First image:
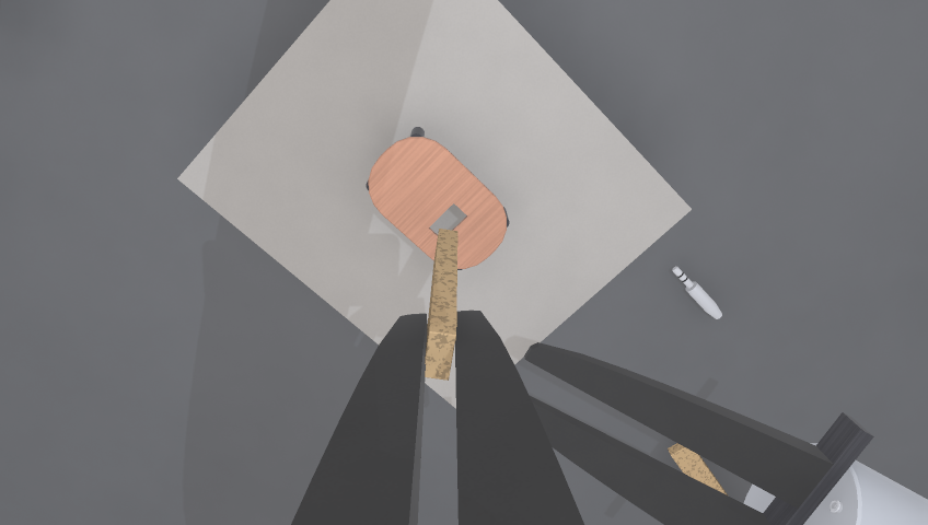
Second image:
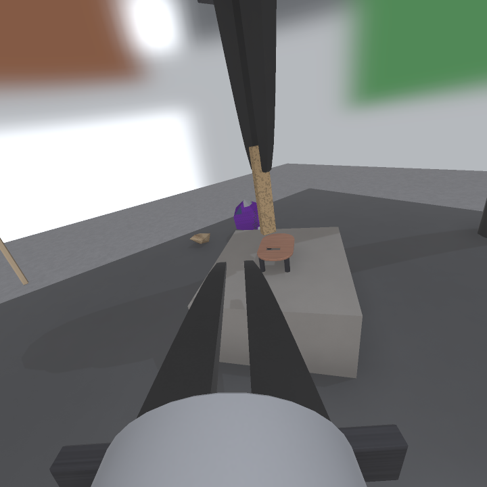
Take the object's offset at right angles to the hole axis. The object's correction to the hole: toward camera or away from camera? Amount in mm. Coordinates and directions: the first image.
Toward camera, 3.3 mm.

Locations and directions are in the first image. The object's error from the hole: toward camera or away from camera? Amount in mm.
Away from camera, 3.3 mm.

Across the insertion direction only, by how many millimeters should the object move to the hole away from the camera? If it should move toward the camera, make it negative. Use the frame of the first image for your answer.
-3.3 mm

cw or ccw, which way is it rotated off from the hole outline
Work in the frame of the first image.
ccw

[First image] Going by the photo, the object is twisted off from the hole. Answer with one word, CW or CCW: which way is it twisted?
CCW

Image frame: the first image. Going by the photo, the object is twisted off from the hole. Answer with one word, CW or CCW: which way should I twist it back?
CW

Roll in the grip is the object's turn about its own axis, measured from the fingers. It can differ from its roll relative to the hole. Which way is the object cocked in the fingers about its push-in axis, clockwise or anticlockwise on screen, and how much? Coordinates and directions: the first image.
clockwise, 12.5°

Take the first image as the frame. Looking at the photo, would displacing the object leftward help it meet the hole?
No

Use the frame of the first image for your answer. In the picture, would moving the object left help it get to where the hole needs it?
No

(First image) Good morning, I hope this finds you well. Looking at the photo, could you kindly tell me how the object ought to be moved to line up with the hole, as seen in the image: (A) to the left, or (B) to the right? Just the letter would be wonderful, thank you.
B
